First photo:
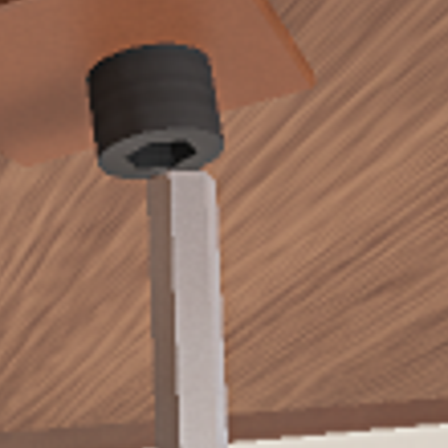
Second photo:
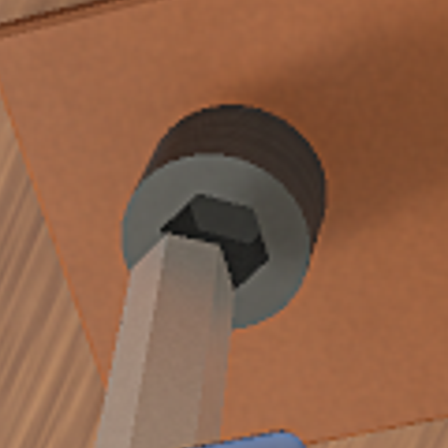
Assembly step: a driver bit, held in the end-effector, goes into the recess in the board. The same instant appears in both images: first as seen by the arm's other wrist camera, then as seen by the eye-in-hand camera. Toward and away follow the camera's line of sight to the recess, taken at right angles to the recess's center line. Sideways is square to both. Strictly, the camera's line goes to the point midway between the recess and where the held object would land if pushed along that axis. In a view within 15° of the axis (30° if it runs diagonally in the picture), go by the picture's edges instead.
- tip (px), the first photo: [181, 177]
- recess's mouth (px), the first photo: [161, 155]
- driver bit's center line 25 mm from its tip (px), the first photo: [190, 417]
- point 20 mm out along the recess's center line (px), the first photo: [190, 337]
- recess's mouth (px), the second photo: [215, 244]
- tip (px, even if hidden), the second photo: [183, 278]
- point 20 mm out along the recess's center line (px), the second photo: [163, 373]
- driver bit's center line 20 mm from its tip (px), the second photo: [164, 404]
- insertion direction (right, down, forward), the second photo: [0.16, -0.42, 0.90]
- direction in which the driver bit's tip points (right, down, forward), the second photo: [0.04, -0.38, 0.92]
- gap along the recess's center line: 3.3 mm
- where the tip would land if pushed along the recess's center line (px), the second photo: [191, 258]
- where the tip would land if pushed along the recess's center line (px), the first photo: [176, 148]

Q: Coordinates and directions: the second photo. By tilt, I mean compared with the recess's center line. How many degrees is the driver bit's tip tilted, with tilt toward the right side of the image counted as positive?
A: -5°

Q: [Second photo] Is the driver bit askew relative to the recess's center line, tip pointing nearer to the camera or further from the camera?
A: further

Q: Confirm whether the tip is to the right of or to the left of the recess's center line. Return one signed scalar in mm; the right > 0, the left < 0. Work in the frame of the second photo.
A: -1.1

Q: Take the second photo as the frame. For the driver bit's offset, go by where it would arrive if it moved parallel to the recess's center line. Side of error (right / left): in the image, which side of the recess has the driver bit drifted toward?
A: Left

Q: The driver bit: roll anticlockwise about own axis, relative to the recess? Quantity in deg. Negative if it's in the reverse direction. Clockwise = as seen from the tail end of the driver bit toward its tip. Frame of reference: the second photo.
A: 0

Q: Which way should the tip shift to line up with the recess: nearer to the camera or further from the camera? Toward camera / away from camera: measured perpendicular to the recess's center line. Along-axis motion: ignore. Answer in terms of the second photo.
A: nearer

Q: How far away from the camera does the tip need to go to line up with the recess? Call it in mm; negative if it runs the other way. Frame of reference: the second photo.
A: -1.8
